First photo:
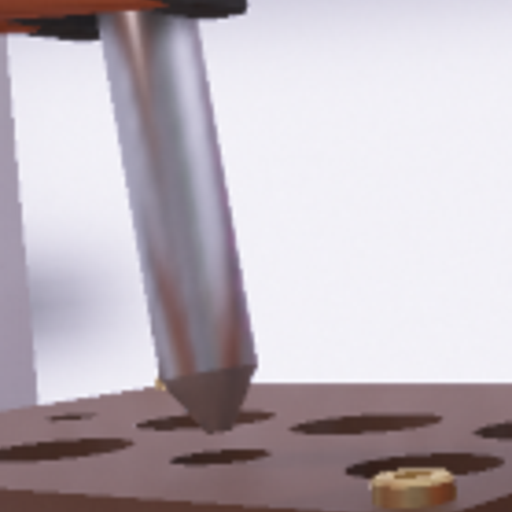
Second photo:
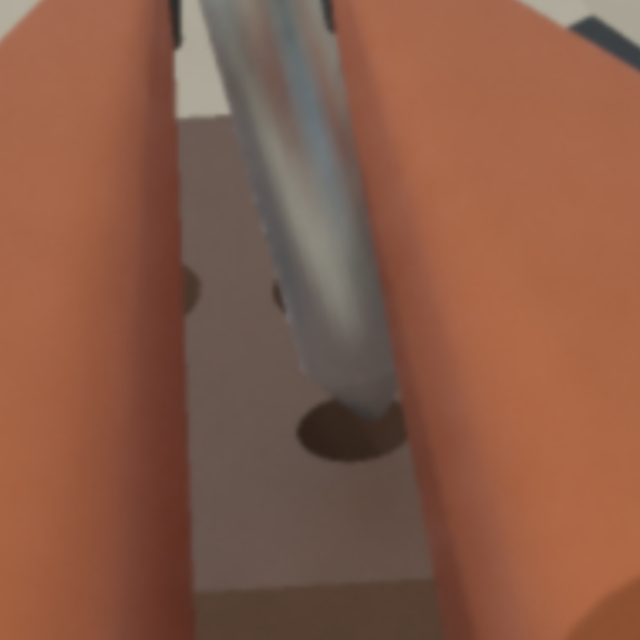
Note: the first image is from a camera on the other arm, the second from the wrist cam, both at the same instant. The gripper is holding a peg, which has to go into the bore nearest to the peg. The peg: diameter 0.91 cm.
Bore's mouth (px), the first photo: (220, 457)
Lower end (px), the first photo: (219, 432)
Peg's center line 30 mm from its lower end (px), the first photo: (163, 108)
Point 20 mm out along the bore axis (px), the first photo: (204, 240)
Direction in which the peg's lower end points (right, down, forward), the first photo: [0.17, 0.98, -0.03]
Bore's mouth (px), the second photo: (355, 427)
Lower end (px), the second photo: (374, 411)
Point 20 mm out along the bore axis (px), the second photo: (334, 208)
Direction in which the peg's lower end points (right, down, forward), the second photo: [0.22, 0.91, 0.36]
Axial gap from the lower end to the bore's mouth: 2.6 mm
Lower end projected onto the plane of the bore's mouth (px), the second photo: (376, 438)
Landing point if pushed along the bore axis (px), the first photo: (221, 460)
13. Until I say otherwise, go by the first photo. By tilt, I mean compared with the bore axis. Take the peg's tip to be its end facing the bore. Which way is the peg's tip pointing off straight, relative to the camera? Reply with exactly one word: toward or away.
toward
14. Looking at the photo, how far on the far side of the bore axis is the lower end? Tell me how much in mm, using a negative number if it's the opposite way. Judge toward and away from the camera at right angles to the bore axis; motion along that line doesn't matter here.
-2.5
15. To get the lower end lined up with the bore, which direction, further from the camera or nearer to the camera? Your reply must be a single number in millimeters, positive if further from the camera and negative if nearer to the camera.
2.5
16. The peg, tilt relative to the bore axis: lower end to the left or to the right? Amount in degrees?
Right, 5°
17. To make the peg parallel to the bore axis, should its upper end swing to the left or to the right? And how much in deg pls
Right, 5°
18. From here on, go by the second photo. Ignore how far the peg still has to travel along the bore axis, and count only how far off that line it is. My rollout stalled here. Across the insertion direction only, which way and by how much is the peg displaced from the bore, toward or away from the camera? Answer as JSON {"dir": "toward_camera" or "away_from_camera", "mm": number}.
{"dir": "toward_camera", "mm": 1.9}
